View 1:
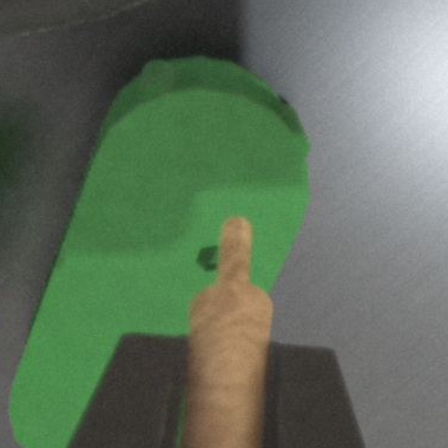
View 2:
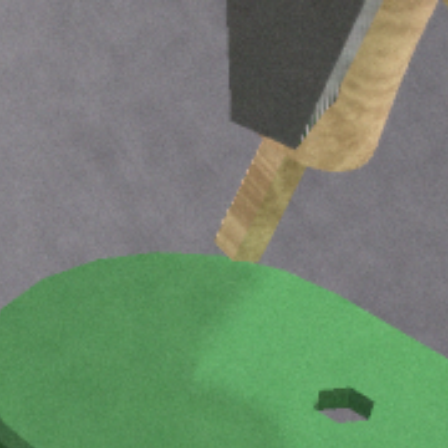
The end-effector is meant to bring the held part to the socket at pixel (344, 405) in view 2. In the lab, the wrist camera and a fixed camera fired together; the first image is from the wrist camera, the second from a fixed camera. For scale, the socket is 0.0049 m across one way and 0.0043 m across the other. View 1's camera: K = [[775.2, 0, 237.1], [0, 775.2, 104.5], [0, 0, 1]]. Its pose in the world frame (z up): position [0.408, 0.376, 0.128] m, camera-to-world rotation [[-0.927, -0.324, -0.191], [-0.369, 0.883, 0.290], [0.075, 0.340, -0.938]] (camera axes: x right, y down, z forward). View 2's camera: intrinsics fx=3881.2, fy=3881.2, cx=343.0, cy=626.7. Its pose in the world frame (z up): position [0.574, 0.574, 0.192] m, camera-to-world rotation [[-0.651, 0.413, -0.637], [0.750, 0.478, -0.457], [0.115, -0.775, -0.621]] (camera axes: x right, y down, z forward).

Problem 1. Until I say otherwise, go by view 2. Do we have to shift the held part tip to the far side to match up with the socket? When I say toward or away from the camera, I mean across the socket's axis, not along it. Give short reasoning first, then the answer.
View 2: tip at (239, 243), socket at (344, 405)
View 1: tip at (236, 225), socket at (211, 258)
Let g be the gap along the axis, d the offset away from view 2's camera, and s the offset to the right in view 2
s ≈ -9.3 mm
In view 2 it looks 10.8 mm out along the axis: 0.82 g + 0.58 d + 0.01 s = 10.8
In view 1 it looks 3.8 mm across the axis (right is positive): 0.98 d + 0.21 s = 3.8
Solving: g = 9.1 mm, d = 5.9 mm
Answer: no

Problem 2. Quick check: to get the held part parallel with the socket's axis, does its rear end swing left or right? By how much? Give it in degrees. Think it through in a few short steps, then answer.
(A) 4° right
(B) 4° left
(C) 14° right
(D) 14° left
Tip at (239, 243)
10 mm back along its center line: (284, 153)
If it were straight, that would be at (253, 129)
The difference has a component of 34.3 px right
At about 13.74 px/mm, that's 34.3 / 13.74 = 2.5 mm
Its rear end leans asin(2.5 / 10) = 14° that way, so its tip points left
Answer: D

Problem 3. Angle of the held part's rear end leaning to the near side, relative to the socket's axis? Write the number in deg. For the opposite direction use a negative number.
12
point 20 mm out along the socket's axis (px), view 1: (217, 339)
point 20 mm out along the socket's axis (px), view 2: (376, 179)
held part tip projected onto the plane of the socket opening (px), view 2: (227, 344)
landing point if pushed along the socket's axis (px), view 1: (231, 196)
